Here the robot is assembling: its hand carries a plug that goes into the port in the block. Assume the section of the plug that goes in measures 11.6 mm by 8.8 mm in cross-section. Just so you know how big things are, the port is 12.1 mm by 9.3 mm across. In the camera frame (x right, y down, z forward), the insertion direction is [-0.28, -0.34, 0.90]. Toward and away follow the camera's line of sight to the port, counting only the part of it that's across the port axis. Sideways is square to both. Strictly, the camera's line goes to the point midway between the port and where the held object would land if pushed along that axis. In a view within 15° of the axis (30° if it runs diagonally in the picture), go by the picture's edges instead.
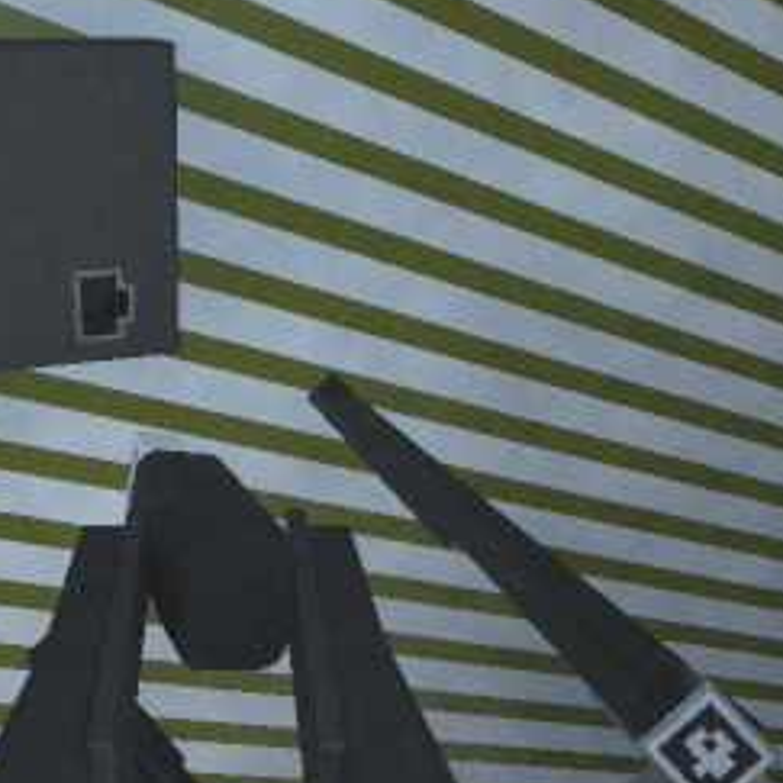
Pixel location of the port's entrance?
(99, 305)

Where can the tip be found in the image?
(150, 468)

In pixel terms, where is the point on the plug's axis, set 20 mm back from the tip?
(183, 518)

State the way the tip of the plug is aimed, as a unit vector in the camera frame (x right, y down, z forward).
[-0.29, -0.20, 0.94]

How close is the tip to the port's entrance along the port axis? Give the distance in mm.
42 mm

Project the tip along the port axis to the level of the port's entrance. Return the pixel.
(106, 367)

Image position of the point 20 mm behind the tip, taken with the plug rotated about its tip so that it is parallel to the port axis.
(181, 538)

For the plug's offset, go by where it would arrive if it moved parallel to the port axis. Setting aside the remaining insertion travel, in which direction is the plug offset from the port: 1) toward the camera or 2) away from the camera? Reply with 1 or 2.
2

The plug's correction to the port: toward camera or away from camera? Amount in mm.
Toward camera, 12 mm.

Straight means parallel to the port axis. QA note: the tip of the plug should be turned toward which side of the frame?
Right

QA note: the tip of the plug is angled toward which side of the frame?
Left

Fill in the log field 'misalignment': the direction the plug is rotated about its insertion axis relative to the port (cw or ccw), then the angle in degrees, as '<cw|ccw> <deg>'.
cw 13

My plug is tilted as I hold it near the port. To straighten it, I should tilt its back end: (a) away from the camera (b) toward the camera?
a

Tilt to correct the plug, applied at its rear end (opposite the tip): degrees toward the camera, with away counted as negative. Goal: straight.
-7°
